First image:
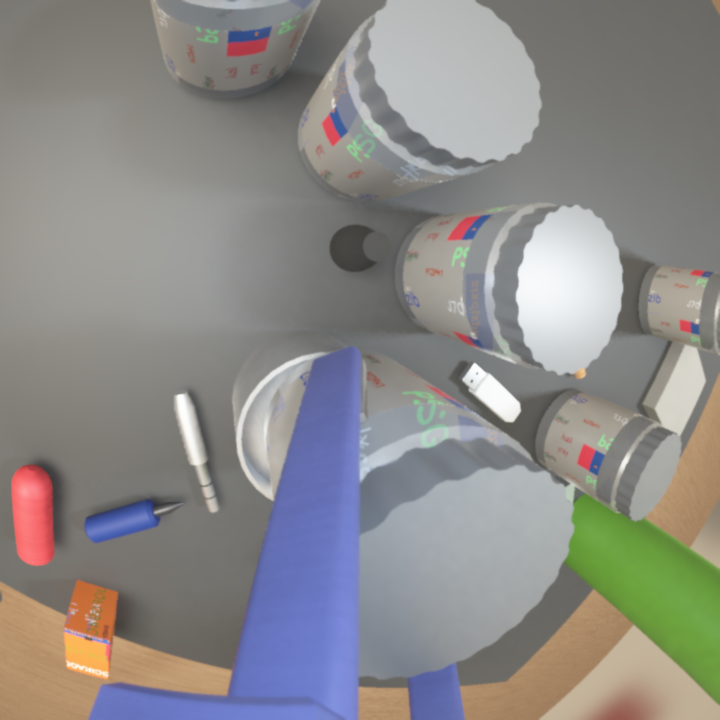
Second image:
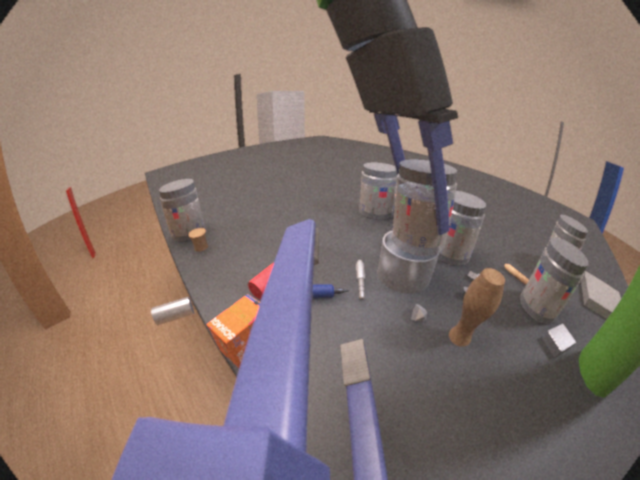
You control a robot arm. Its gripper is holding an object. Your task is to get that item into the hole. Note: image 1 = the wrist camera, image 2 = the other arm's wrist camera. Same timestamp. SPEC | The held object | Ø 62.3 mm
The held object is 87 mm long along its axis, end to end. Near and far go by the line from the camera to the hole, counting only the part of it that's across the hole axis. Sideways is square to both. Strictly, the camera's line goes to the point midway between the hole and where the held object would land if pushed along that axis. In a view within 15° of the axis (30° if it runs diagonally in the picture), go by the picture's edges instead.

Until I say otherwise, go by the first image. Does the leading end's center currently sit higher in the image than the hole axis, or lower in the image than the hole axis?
higher
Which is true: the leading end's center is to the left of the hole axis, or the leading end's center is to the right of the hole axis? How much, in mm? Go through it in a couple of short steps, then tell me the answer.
Leading end at (346, 428), hole at (325, 438)
Gap along the axis ≈ 1.7 mm
Pushed straight in, it lands at (345, 426)
Its miss has a component of 20.6 px to the right
Scale that way ≈ 2.55 px/mm
Offset = 20.6 / 2.55 = 8.1 mm
=> 8.1 mm right
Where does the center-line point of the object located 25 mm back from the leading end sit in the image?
(366, 458)
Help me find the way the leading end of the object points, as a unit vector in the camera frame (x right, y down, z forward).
[-0.29, -0.25, 0.93]
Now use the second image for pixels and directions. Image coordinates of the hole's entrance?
(411, 243)
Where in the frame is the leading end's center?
(418, 241)
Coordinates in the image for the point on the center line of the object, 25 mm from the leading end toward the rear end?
(421, 221)
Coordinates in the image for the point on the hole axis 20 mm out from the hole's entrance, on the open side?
(415, 228)
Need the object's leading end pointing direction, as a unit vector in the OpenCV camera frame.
[0.05, 0.86, 0.51]
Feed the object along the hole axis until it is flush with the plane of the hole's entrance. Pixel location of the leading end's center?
(417, 242)
